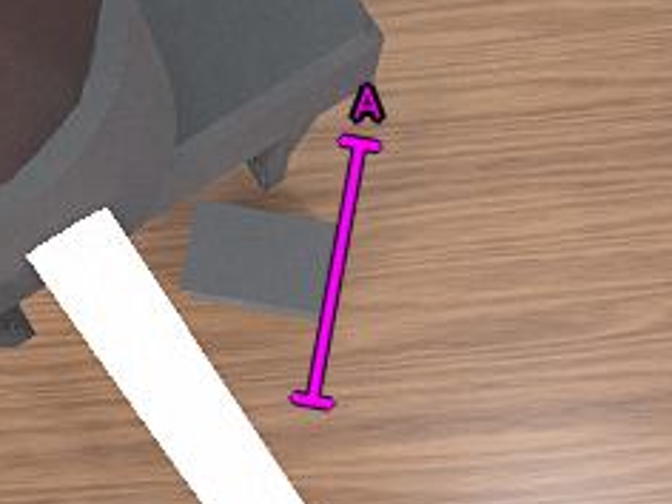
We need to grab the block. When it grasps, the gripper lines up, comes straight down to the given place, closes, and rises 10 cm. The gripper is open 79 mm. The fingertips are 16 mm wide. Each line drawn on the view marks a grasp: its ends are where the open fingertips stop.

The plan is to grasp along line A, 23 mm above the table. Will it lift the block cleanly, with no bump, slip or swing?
Yes
